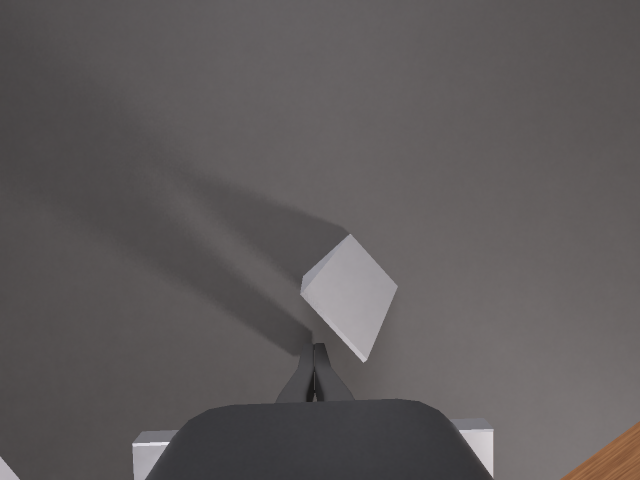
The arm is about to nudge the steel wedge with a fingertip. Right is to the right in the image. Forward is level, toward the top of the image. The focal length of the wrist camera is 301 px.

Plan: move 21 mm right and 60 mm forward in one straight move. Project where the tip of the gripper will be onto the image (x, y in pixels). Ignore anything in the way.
[353, 246]

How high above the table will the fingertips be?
5 mm

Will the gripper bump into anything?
Yes

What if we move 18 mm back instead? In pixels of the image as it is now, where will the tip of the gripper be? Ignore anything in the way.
[314, 388]

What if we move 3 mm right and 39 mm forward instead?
[320, 283]

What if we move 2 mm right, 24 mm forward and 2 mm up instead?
[317, 313]

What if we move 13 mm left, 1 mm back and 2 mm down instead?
[290, 356]
